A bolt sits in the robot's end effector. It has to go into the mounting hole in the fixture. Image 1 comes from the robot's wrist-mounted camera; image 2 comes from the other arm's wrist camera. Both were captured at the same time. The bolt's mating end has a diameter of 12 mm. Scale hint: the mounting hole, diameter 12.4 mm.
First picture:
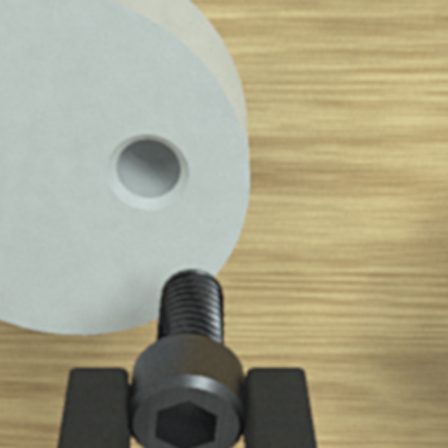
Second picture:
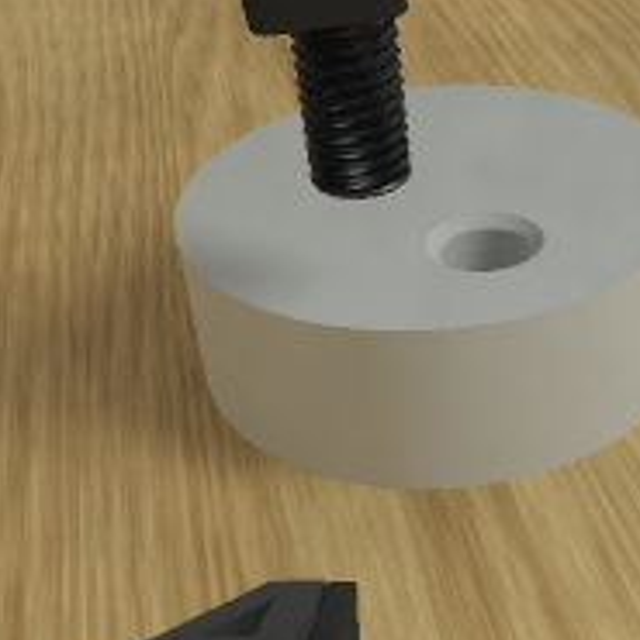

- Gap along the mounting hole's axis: 16 mm
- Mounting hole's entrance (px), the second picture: (484, 240)
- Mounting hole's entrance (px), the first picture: (147, 173)
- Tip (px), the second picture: (361, 177)
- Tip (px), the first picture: (192, 293)
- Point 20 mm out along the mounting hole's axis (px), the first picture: (140, 227)
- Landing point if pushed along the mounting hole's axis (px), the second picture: (376, 296)
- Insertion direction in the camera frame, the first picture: [0.03, -0.62, 0.78]
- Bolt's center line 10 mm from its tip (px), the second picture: (352, 97)
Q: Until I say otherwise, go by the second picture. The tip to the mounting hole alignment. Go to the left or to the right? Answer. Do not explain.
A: Right
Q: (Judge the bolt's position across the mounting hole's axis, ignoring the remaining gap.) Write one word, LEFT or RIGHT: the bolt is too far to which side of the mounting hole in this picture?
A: LEFT
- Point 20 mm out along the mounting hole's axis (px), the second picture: (475, 99)
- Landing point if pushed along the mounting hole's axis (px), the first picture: (194, 247)
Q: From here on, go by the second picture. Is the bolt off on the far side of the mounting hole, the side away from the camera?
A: No
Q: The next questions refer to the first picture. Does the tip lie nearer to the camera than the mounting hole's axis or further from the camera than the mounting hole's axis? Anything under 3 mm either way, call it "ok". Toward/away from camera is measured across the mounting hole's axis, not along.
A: Further
